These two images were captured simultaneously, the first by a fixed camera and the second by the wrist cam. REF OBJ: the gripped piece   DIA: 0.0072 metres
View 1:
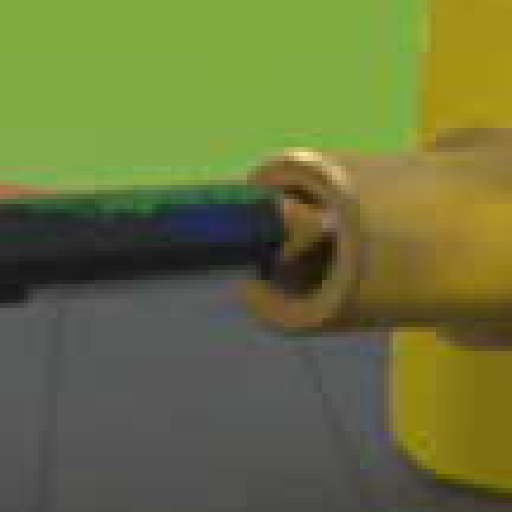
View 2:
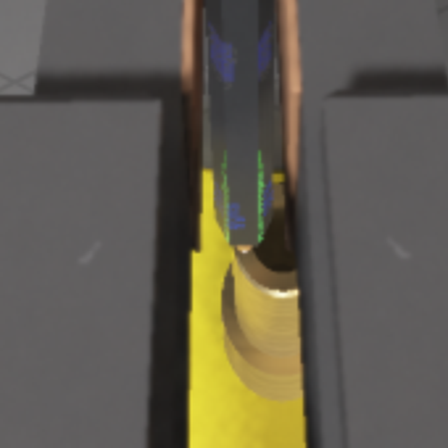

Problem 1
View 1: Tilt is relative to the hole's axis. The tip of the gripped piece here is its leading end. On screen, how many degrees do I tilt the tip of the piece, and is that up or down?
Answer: 2°, down

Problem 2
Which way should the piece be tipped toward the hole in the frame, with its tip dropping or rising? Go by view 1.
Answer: dropping

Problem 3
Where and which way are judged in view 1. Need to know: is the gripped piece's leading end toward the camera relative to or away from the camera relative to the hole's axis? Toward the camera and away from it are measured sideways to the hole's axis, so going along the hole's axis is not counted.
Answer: toward

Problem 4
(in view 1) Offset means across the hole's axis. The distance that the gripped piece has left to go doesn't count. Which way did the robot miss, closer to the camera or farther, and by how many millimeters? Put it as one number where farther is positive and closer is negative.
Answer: -5 mm

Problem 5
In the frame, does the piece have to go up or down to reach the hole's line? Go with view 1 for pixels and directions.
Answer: It has to go down in the frame.
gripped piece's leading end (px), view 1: (333, 222)
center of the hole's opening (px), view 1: (290, 243)
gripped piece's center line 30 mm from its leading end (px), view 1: (28, 249)
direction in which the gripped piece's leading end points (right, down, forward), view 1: [0.70, 0.00, 0.72]
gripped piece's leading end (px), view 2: (244, 249)
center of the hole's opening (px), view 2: (281, 236)
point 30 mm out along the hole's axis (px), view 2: (283, 129)
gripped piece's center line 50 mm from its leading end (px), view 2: (240, 33)
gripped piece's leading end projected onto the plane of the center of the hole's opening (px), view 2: (244, 254)
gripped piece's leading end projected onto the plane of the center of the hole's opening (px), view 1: (347, 222)

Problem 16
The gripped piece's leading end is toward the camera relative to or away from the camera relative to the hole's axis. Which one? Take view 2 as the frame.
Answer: toward

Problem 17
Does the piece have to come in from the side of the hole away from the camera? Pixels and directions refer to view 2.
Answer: No

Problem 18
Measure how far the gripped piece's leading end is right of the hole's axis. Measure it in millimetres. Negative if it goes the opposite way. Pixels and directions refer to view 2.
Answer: -5

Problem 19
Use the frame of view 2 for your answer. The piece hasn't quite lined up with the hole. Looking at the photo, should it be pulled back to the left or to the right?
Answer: It should be pulled back to the right.
